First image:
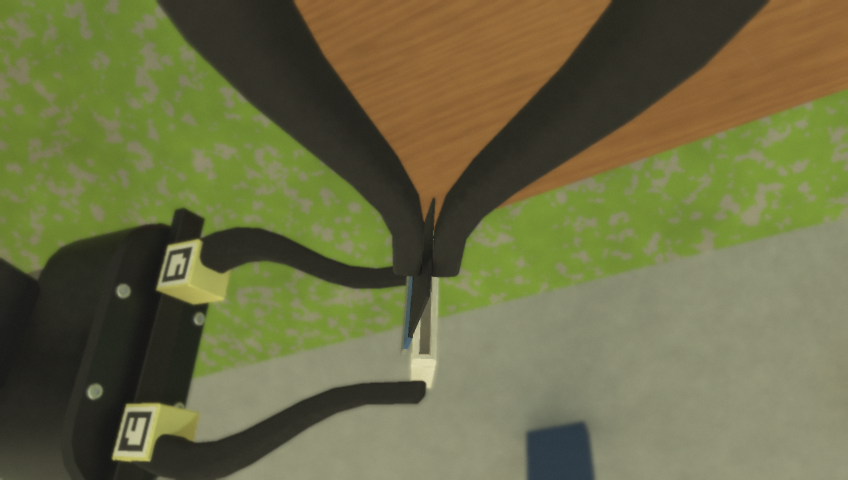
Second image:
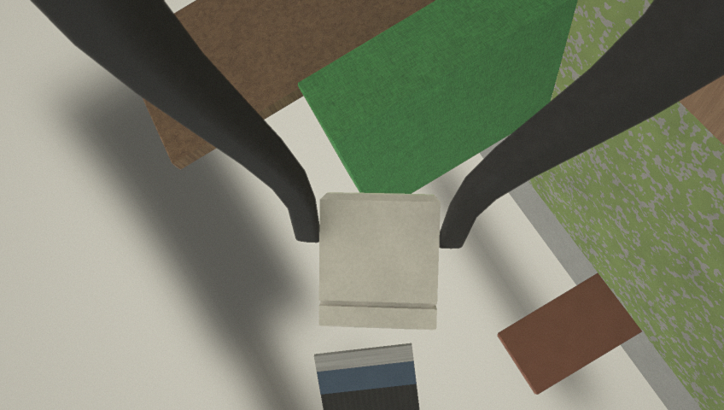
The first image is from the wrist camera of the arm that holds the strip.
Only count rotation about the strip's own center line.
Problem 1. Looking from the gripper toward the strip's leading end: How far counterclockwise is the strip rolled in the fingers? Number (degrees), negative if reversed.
-2
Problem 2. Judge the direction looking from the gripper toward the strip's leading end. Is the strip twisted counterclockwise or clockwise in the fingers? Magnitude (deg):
clockwise, 2°
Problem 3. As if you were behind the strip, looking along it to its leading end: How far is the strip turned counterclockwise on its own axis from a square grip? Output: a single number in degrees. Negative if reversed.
-2
